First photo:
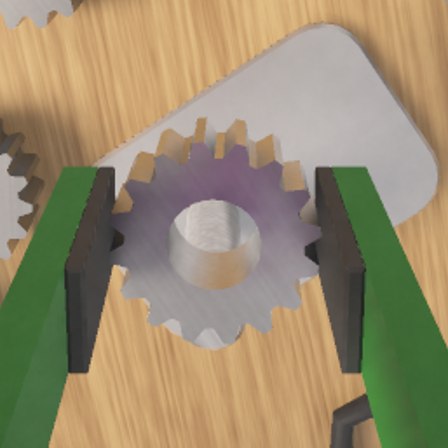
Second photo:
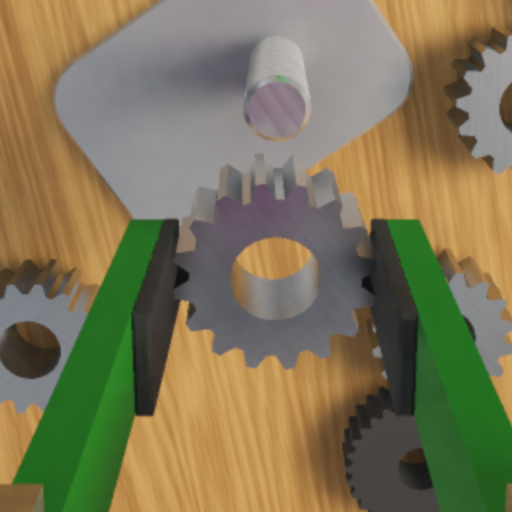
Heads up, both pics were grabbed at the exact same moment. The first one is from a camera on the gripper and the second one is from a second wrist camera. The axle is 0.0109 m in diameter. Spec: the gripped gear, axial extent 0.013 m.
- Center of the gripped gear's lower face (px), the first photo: (216, 211)
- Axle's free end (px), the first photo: (212, 323)
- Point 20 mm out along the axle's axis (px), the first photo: (212, 397)
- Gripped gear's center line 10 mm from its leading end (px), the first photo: (214, 236)
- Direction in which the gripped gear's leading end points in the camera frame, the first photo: [0.03, -0.18, 0.98]
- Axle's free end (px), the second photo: (277, 110)
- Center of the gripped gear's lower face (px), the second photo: (273, 241)
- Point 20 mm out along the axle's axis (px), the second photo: (277, 144)
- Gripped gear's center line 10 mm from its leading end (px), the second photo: (275, 270)
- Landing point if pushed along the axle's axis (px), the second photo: (273, 233)
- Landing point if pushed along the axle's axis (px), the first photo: (216, 202)

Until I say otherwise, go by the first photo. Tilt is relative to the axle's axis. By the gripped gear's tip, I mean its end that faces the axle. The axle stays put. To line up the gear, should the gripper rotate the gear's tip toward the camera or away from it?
Rotate the tip 3° toward the camera.

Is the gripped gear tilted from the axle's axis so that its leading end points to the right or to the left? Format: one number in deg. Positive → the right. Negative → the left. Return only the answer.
+2

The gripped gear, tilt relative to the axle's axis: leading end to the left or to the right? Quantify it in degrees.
Right, 2°

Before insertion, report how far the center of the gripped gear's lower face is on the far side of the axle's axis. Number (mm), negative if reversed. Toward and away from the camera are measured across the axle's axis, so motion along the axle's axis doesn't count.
-20.9
